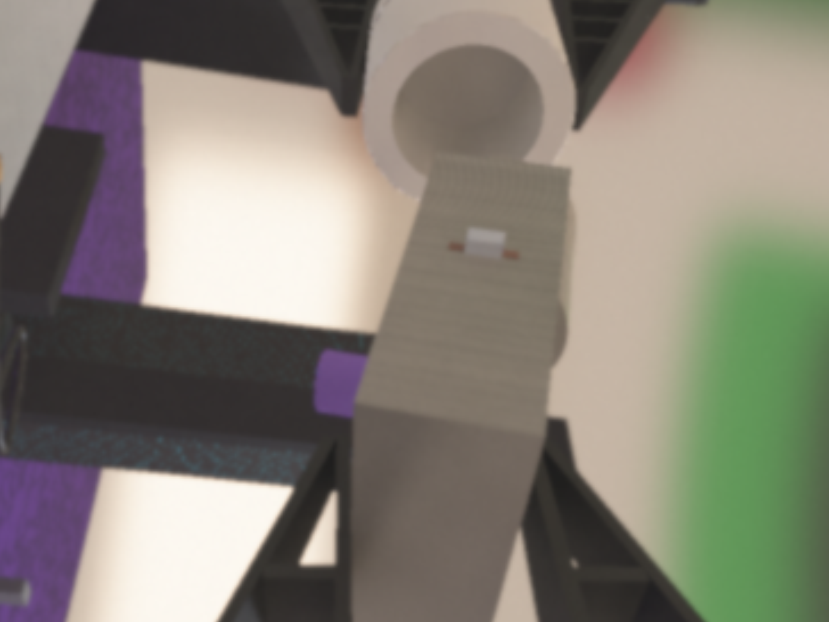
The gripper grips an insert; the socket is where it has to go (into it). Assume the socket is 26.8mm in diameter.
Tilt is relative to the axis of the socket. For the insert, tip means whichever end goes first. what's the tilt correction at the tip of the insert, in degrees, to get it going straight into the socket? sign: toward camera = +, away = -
+3°
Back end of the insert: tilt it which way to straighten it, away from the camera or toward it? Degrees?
Away from the camera, 3°
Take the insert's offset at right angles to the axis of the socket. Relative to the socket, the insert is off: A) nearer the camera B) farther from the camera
B
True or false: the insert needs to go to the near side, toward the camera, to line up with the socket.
True
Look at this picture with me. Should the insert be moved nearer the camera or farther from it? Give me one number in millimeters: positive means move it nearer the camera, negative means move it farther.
+3.7 mm
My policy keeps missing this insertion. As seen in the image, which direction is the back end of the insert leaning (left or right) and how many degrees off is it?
Left, 10 degrees
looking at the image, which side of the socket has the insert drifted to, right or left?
right
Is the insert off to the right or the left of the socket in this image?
The right
